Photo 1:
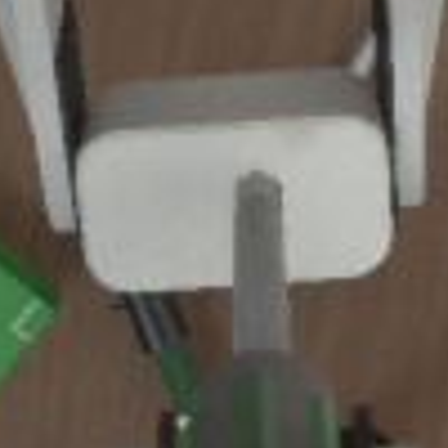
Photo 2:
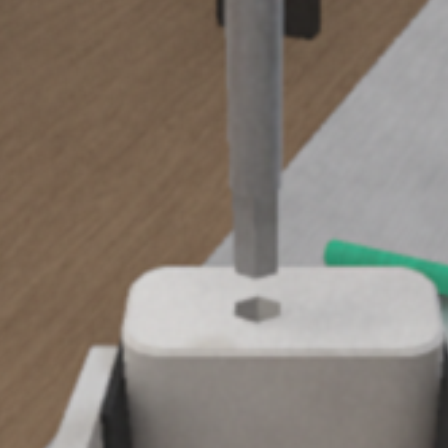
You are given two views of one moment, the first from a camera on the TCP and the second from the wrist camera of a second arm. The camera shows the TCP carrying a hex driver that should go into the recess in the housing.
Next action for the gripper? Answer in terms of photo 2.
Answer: Roll the hex driver 3° counterclockwise, as seen from its back end. Move the hex driver 3.1 mm to the far side. Then slide it straight in.
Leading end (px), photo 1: (257, 190)
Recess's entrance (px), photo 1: (259, 197)
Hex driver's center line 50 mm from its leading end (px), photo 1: (261, 361)
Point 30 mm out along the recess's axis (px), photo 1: (262, 289)
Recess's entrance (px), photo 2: (257, 309)
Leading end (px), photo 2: (256, 269)
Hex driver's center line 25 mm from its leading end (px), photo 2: (253, 45)
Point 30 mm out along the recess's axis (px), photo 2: (253, 53)
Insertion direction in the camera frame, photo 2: [0.00, 0.82, 0.57]
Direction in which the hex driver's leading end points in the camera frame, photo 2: [0.00, 0.82, 0.57]
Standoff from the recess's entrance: 6.9 mm
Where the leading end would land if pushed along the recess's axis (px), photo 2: (257, 323)
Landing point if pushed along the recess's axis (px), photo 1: (257, 172)

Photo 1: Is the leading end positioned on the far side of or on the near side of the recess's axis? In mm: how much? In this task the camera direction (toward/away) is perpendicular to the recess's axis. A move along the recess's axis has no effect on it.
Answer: Near side, 3.1 mm

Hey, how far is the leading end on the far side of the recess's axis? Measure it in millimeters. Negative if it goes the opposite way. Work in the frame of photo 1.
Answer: -3.1
